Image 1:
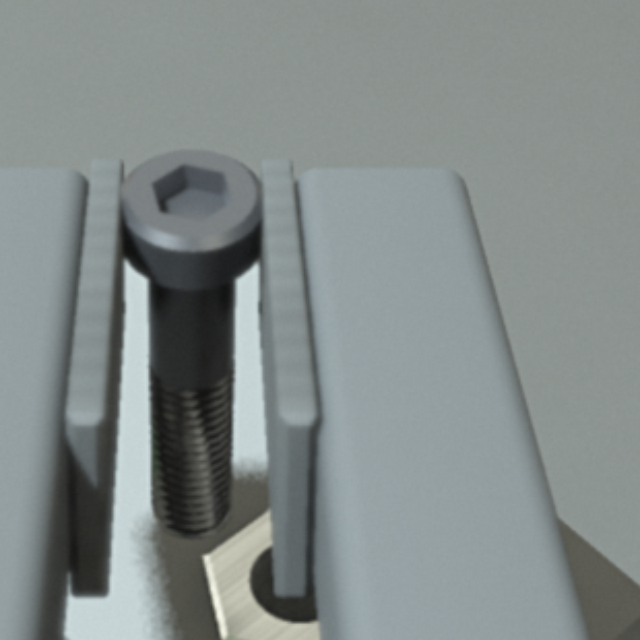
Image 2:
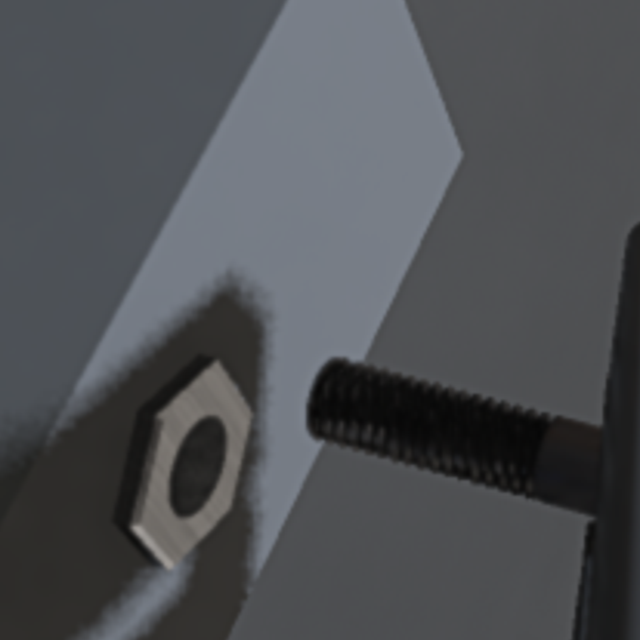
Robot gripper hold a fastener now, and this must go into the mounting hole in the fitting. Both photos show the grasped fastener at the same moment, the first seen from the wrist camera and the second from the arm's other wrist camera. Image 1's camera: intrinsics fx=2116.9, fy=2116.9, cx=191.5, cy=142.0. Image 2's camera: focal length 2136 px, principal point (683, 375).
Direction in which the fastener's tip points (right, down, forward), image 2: [-0.94, -0.25, 0.22]

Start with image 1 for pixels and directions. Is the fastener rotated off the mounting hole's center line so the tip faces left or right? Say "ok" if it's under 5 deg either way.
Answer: ok

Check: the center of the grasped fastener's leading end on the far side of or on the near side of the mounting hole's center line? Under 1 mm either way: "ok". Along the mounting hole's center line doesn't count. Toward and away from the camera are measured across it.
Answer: ok

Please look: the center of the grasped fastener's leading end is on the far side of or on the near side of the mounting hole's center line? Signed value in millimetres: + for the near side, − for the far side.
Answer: 0.4
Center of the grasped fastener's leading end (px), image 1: (191, 508)
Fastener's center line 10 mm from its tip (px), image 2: (462, 434)
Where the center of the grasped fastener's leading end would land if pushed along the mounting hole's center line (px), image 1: (191, 581)
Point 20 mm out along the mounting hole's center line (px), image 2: (457, 547)
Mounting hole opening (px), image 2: (198, 466)
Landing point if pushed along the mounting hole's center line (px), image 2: (203, 361)
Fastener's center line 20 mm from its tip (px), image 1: (191, 319)
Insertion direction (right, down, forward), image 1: [0.00, 0.71, 0.70]
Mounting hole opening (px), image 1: (298, 580)
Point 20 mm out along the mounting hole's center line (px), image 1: (309, 416)
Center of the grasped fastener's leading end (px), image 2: (324, 397)

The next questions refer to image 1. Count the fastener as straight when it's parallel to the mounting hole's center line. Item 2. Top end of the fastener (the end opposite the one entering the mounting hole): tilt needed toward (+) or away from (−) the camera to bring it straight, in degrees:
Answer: 2°
